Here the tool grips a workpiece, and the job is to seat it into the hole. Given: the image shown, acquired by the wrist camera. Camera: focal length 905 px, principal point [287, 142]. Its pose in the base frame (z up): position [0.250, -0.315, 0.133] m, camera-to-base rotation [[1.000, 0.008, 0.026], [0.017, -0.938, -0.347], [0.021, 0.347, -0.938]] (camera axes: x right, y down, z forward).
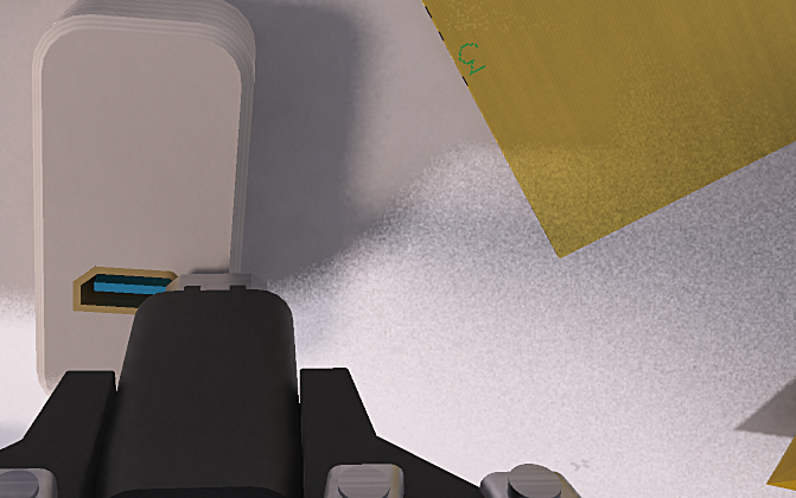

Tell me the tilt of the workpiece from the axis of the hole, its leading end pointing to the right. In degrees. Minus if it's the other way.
-1

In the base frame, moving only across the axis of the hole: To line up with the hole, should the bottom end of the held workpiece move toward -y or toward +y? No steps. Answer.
-y

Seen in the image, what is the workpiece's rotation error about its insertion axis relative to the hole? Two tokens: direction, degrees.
anticlockwise 5

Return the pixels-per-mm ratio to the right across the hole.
7.1

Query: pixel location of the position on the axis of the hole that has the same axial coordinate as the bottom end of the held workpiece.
[131, 297]

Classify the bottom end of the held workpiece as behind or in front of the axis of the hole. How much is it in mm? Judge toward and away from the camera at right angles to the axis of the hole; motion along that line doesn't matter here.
in front, 4 mm

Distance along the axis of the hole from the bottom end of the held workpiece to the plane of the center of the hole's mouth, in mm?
2 mm

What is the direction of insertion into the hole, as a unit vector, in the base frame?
[0.00, 0.00, -1.00]

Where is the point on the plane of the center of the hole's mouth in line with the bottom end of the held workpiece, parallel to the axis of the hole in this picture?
[217, 281]

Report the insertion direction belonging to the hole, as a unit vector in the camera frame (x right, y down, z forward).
[-0.02, -0.35, 0.94]

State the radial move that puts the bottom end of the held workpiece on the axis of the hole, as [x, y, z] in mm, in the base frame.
[-12.0, -1.7, 0.0]

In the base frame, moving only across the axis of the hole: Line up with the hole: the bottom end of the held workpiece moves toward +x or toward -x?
-x

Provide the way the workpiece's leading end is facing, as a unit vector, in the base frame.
[-0.01, 0.00, -1.00]
